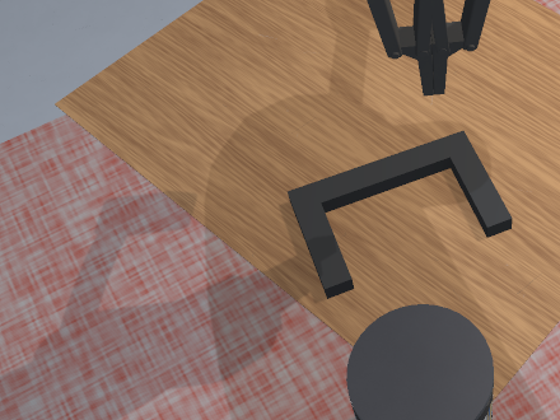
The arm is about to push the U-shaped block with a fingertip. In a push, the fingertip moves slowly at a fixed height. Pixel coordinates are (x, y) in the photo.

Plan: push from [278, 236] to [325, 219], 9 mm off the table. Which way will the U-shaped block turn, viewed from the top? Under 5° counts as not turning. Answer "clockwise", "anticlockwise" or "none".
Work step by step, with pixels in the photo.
In the photo, it goes mostly right.
The center of mass is at [393, 197].
The push's line passes through the center of mass.
Pushing right, through the center of mass, slides it with almost no turn.
Answer: none
